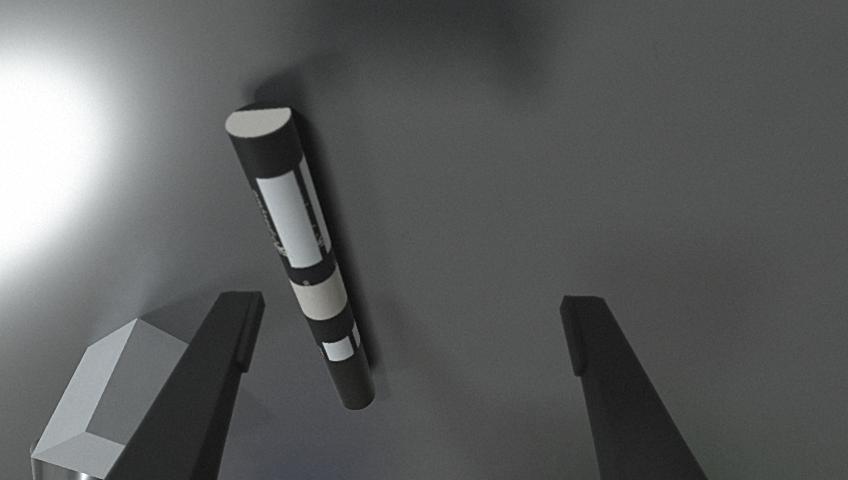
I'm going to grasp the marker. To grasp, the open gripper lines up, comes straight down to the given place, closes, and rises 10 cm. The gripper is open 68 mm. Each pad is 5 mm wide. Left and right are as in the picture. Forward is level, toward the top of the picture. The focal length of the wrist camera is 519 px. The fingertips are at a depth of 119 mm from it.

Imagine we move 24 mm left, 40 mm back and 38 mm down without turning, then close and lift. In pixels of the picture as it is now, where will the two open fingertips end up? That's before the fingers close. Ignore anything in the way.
[243, 279] and [446, 282]

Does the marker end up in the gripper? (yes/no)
yes

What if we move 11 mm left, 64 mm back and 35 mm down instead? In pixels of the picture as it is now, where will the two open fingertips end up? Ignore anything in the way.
[293, 330] and [481, 332]

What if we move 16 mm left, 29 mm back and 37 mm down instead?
[257, 261] and [471, 264]

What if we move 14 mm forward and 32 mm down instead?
[278, 160] and [548, 165]
